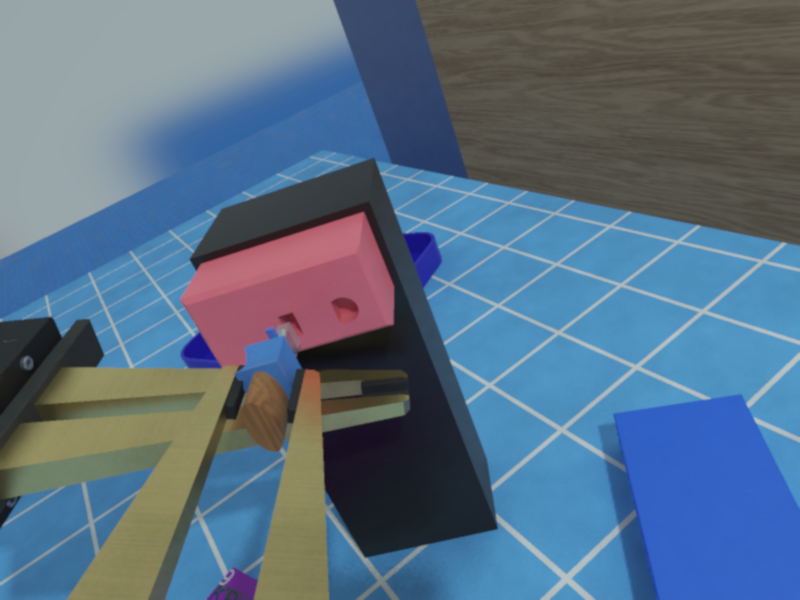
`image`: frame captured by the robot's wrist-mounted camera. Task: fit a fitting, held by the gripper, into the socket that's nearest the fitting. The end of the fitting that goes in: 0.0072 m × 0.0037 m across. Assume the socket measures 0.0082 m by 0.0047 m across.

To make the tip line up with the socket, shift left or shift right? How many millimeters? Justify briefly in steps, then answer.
Tip at x=289, y=332, socket at x=291, y=325
Gap along the axis ≈ 3.5 mm
Pushed straight in, it lands at x=291, y=326
Its miss has a component of 0.1 px right
Scale that way ≈ 3.48 px/mm
Offset = 0.1 / 3.48 = 0.0 mm
So: 0.0 mm
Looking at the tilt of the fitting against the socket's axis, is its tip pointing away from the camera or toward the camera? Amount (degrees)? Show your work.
If it were straight, the fitting would be seen about 36° from end-on
It's seen about 36° from end-on
Its back end leans 36 - 36 = 0°
So: 0°
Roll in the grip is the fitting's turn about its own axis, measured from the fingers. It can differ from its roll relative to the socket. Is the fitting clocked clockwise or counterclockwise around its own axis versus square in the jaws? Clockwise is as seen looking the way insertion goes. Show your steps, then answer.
Across its tip, its midline runs from x=283, y=334 to x=295, y=331
Square in the fingers, that would run from x=282, y=332 to x=295, y=333
So it's rolled about 24° counterclockwise
So: counterclockwise
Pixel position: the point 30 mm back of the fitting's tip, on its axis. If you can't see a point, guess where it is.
x=269, y=402
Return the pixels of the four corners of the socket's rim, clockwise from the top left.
x=277, y=316, x=292, y=312, x=304, y=334, x=289, y=338
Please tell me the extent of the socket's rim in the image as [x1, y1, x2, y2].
[277, 312, 304, 338]
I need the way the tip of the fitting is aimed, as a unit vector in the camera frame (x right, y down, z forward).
[0.00, -0.52, 0.85]
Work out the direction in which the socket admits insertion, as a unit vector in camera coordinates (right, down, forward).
[0.00, -0.52, 0.85]
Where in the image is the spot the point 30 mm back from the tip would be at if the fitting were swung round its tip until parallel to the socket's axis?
x=269, y=402
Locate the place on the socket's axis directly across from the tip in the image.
x=289, y=332
